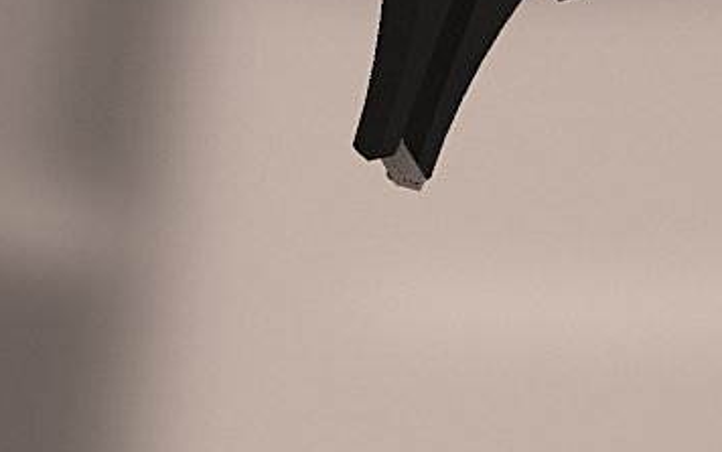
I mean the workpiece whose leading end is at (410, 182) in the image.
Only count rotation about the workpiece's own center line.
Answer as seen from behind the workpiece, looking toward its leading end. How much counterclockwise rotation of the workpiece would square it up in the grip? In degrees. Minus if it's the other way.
21
